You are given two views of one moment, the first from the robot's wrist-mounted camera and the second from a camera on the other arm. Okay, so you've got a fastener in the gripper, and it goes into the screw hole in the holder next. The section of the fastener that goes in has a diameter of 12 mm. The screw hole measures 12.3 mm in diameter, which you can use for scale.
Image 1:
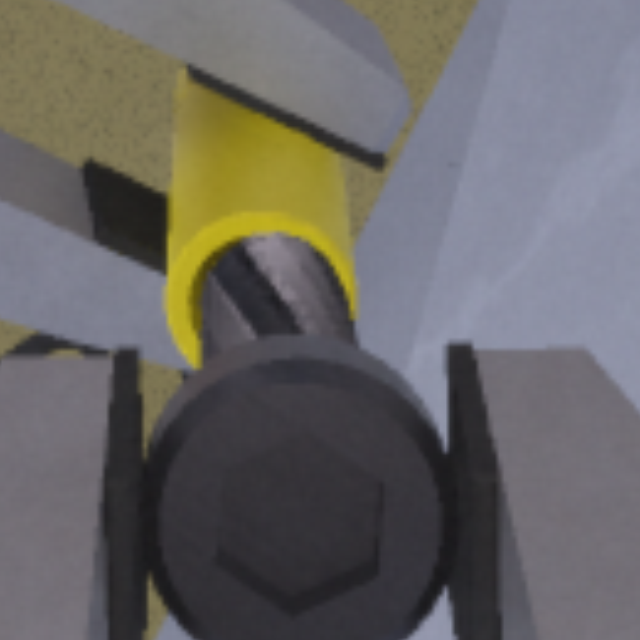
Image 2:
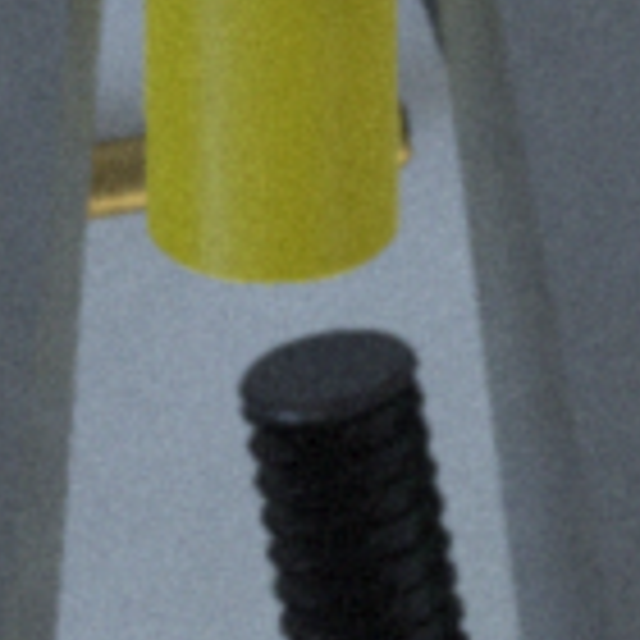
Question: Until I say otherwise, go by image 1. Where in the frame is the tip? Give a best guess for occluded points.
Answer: (273,304)
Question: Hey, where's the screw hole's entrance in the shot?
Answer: (261,304)
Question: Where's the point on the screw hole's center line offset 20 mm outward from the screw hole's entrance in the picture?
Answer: (264,394)
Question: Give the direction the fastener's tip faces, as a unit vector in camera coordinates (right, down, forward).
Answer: [0.02, 0.01, 1.00]
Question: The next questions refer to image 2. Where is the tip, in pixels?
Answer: (325,365)
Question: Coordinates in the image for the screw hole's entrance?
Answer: (273,227)
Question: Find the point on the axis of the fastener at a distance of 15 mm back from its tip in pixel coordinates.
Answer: (369,602)
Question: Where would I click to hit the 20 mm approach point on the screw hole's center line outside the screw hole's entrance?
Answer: (277,533)
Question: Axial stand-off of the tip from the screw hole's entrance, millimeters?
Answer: 8.6 mm
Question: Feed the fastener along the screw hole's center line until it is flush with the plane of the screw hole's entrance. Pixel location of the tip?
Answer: (324,232)
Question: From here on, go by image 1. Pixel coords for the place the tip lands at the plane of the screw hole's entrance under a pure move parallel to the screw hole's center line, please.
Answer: (272,268)
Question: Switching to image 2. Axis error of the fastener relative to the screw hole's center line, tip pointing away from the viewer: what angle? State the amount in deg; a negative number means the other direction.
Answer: 5.0
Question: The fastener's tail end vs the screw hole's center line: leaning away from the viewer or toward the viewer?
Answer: Toward
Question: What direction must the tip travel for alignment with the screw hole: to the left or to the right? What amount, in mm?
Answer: Left, 3.2 mm
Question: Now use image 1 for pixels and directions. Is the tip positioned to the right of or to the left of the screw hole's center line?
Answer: Right
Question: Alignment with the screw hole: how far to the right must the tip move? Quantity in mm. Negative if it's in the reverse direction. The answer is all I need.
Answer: -1.0
